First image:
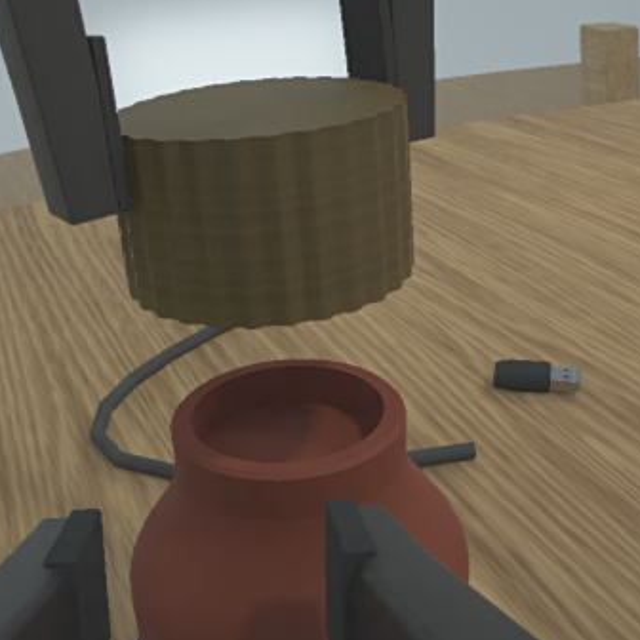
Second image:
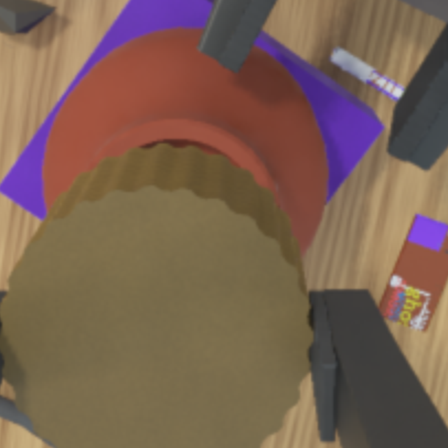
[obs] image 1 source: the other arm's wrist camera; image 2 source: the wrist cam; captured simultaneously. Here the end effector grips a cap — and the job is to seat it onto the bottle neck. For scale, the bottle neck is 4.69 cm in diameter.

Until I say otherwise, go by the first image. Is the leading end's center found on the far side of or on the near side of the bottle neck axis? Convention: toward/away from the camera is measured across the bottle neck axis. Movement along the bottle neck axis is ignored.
Far side
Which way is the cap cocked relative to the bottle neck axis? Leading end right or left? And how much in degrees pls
0°
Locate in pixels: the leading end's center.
(270, 268)
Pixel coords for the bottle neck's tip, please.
(287, 410)
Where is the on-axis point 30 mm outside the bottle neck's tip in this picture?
(274, 267)
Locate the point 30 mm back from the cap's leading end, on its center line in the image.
(254, 110)
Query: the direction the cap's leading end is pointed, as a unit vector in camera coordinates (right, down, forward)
[0.12, 0.89, 0.45]
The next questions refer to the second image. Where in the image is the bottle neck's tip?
(176, 222)
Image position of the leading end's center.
(167, 275)
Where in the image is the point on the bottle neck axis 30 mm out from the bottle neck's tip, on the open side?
(167, 267)
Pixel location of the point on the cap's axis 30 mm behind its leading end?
(155, 336)
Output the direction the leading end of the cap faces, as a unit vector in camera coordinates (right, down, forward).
[0.00, -0.16, 0.99]
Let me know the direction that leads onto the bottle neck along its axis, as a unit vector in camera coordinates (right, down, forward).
[0.00, -0.16, 0.99]
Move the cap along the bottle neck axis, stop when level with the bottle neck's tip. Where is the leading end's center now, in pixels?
(176, 230)
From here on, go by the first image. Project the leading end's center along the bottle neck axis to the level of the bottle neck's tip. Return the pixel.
(282, 406)
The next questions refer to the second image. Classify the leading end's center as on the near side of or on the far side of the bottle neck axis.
Far side
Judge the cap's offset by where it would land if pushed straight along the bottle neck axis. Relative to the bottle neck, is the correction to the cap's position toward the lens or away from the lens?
Toward the lens
